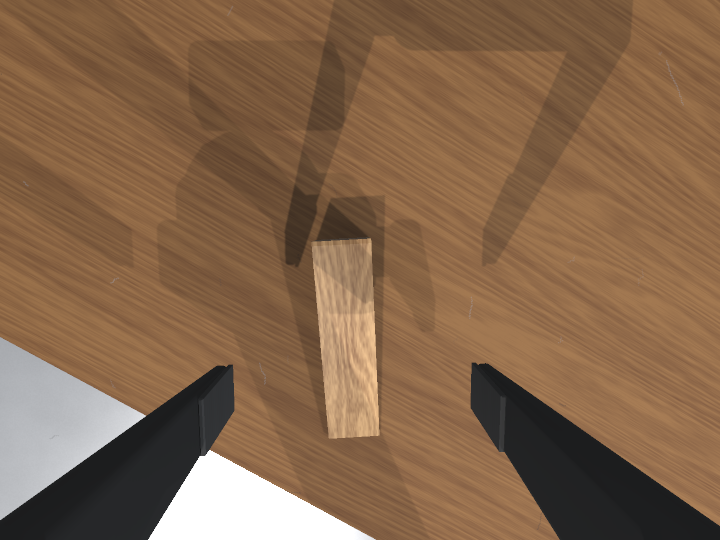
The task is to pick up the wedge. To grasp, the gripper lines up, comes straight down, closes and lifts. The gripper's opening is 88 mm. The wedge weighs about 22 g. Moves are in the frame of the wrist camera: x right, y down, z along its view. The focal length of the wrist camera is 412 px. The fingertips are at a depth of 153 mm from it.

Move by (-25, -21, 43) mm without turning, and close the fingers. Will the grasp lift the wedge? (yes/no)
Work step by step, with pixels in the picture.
Open fingertips: (209, 317) and (394, 316)
Their height above the table: 12 mm
Way in: clear.
The fingers overlap it by 7 mm from their tips.
Width at the pads: 25 mm
Once gripped, the pads press on it head-on.
Weight: about 22 g
Center of mass: (346, 316), 1 mm horizontally from the middle of where it's gripped
The pads can hold that.
Answer: yes

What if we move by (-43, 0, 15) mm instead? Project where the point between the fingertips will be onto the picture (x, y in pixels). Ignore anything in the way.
(248, 375)

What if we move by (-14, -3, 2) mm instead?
(314, 376)
